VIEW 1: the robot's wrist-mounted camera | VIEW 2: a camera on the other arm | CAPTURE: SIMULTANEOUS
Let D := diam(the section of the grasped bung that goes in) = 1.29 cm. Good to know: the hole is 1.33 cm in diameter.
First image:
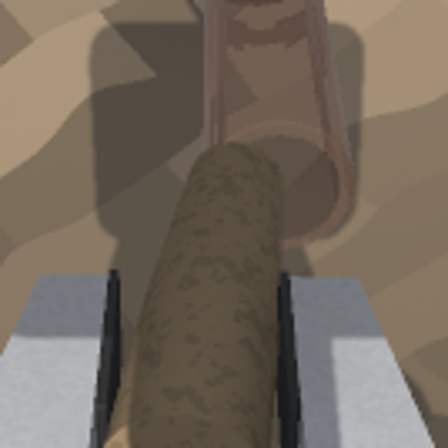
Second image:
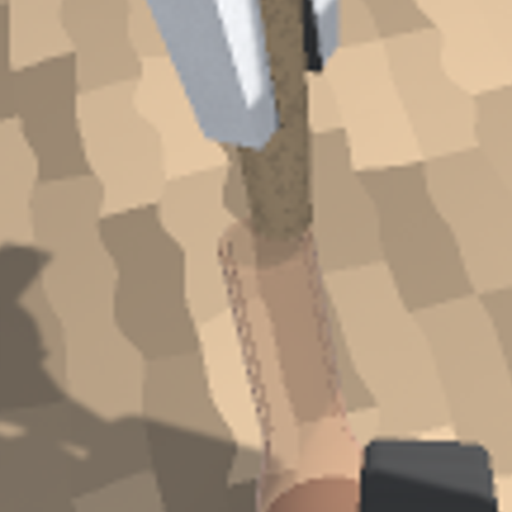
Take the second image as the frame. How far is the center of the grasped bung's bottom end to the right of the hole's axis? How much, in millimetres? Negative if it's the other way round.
3.6
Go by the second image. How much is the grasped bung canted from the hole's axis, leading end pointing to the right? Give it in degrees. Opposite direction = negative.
-4
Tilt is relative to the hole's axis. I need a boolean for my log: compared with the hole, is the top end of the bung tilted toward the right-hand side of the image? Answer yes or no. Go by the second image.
yes
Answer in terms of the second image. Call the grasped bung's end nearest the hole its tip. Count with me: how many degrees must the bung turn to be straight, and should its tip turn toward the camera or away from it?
5 degrees, away from the camera.
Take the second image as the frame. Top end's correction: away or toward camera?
toward
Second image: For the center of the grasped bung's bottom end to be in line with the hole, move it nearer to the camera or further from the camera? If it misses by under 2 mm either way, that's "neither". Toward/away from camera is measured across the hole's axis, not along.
Nearer
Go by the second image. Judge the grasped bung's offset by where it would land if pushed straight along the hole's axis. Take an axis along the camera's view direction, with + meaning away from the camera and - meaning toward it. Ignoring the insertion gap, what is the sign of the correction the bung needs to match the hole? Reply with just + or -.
-
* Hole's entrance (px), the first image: [278, 189]
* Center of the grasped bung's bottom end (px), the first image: [235, 183]
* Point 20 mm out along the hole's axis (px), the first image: [287, 299]
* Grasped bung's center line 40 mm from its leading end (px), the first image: [190, 433]
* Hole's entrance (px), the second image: [265, 241]
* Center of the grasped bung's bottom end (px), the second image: [282, 222]
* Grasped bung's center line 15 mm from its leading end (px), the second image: [274, 147]
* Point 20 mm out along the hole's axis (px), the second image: [246, 149]
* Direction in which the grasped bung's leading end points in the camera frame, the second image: [0.06, 0.73, 0.68]
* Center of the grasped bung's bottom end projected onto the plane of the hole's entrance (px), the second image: [283, 225]
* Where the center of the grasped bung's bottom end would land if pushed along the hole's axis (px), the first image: [235, 180]
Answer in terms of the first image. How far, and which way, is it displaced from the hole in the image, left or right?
4.6 mm left
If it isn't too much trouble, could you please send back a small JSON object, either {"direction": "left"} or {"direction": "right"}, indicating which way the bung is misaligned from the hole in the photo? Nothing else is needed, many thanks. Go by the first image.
{"direction": "left"}
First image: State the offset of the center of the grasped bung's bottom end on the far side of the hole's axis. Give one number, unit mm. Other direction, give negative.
-1.5
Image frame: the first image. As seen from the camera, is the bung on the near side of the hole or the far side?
near
